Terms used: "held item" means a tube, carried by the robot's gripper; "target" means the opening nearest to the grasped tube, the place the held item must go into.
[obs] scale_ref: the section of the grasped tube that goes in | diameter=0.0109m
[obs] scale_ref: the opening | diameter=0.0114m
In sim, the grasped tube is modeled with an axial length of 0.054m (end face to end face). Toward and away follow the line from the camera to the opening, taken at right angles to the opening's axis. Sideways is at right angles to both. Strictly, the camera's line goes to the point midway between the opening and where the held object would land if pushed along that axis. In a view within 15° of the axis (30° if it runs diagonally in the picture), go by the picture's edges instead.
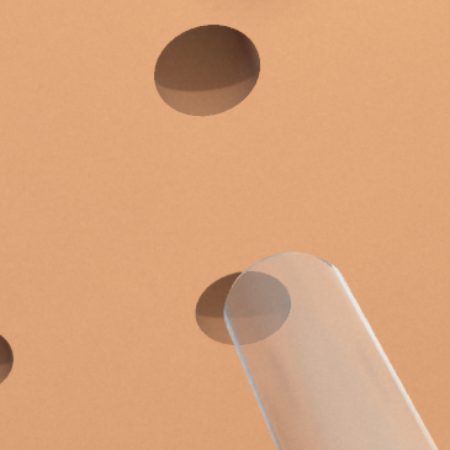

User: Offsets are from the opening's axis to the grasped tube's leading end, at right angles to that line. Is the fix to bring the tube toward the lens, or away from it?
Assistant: Toward the lens, 2 mm.
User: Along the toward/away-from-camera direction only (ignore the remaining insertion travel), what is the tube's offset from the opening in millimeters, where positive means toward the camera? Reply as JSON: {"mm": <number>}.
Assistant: {"mm": -2}
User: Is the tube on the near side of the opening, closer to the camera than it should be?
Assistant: No
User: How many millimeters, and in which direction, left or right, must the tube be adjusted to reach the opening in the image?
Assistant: 1 mm, right
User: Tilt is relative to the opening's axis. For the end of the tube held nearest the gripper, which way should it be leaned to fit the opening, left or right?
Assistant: left
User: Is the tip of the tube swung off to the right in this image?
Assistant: No.
